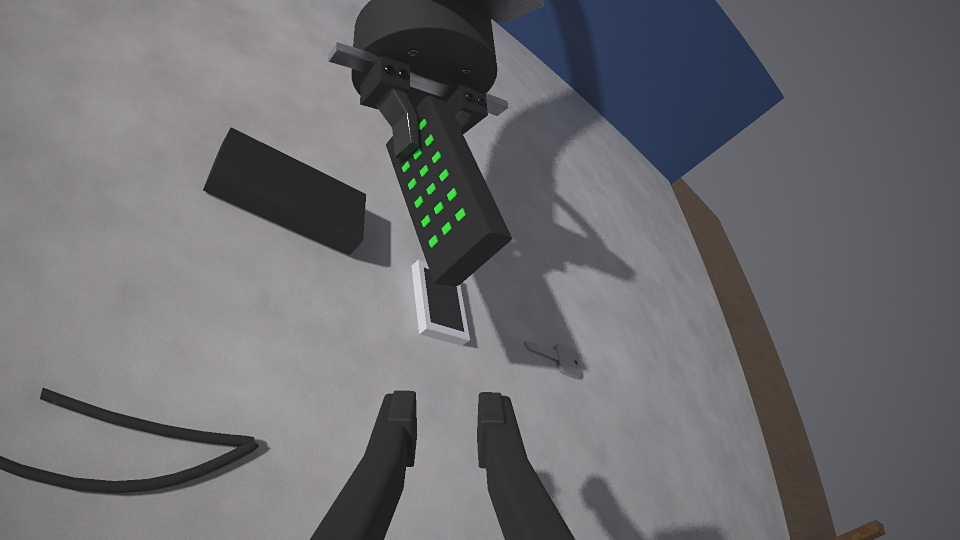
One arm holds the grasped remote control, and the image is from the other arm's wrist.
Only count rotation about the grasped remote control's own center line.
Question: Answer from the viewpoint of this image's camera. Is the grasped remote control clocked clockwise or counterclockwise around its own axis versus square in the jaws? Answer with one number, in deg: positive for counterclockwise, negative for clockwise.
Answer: -8
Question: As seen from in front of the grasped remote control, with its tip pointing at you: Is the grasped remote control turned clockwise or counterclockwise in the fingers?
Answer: clockwise
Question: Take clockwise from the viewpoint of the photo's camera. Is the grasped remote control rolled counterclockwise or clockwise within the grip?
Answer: clockwise
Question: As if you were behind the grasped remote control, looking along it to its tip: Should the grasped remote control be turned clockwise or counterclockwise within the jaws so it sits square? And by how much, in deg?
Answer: clockwise, 8°
